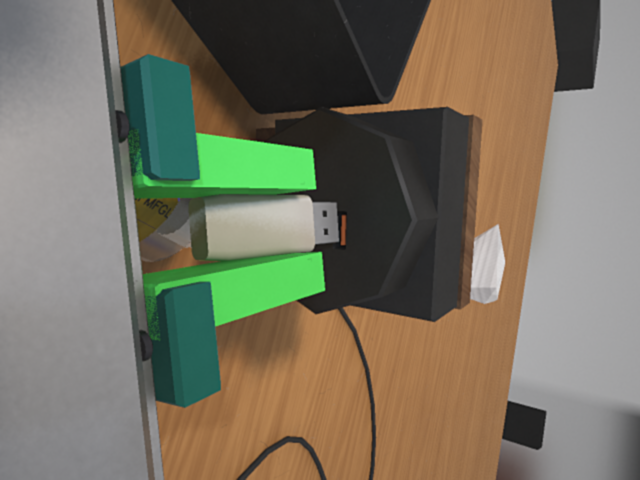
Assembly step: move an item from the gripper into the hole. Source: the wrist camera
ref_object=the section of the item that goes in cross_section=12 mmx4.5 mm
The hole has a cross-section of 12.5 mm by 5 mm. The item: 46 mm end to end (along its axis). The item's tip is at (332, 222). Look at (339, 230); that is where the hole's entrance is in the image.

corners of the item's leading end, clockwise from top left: (325, 203), (336, 202), (339, 241), (328, 242)
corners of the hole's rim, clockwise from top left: (333, 210), (347, 211), (345, 250), (332, 248)
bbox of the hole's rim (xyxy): [332, 210, 347, 250]
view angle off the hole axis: 31.5 degrees
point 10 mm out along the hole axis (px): (322, 232)
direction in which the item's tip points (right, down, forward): [0.69, -0.06, 0.72]
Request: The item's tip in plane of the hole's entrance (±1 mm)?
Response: no
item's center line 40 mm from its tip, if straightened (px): (240, 231)
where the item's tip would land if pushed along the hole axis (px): (346, 221)
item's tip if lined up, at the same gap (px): (325, 232)
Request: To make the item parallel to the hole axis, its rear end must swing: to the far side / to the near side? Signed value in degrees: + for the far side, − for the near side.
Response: -9.6
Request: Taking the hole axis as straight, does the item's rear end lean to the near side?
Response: no
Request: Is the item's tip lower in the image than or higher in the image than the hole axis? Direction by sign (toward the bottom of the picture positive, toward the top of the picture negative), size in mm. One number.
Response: -3
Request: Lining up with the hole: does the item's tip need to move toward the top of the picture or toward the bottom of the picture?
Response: down
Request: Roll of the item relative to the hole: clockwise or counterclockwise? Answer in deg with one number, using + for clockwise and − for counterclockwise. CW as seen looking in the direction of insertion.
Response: -8.0
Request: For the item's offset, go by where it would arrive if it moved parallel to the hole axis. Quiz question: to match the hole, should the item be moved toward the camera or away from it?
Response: Away from it
